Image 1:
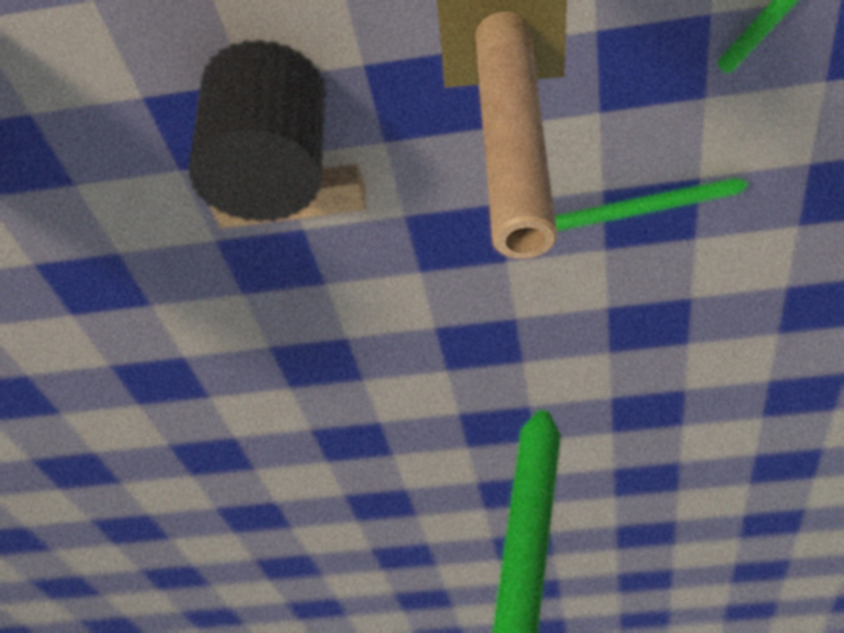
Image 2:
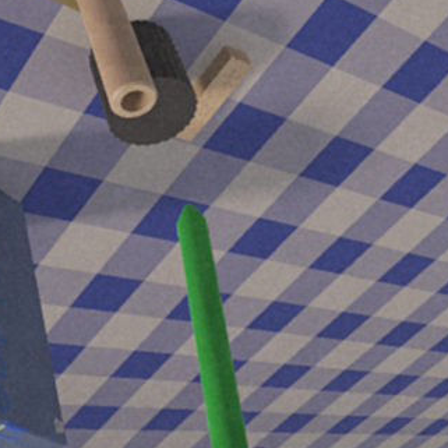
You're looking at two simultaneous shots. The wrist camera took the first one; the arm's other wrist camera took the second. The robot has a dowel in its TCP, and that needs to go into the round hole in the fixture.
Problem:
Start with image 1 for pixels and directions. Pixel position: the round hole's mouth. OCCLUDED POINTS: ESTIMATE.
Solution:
(525, 240)
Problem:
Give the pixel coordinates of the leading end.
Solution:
(543, 413)
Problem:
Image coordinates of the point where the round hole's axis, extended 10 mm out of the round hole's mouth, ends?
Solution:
(533, 314)
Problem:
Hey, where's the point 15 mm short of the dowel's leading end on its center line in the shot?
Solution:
(525, 552)
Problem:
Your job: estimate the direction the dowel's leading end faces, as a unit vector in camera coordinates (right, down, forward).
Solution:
[0.18, -0.81, 0.57]
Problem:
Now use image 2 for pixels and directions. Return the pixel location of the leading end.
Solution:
(189, 207)
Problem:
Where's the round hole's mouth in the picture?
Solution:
(134, 101)
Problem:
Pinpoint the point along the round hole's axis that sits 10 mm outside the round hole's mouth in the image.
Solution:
(151, 148)
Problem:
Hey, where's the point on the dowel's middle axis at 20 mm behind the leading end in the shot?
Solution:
(213, 351)
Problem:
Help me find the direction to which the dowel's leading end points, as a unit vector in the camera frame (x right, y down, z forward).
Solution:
[-0.16, -0.81, 0.56]
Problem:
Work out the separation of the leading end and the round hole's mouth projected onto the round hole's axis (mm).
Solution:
20
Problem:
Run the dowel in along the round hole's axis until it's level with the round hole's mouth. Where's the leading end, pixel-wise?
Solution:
(152, 107)
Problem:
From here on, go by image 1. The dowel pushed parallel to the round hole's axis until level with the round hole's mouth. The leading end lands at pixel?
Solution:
(527, 258)
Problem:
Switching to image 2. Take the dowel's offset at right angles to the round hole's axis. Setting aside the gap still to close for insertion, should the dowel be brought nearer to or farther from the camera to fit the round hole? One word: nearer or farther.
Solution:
nearer
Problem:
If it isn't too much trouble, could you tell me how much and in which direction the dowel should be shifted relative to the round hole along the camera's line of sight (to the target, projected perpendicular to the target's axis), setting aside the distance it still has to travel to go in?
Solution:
2 mm toward the camera
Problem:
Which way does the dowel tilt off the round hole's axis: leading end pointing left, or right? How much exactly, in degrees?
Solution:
9° right
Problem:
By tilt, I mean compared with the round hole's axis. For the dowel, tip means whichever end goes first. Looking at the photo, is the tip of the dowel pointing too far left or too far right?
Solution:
It's pointing too far right.
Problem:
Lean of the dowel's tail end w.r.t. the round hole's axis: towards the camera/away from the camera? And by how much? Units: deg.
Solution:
7° away
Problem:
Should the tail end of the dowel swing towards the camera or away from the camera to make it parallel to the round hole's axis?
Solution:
Towards
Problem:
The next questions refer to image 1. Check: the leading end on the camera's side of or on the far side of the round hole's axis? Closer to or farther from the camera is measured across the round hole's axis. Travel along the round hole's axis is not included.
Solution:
Far side
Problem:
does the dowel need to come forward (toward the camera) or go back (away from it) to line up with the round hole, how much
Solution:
forward, 3 mm
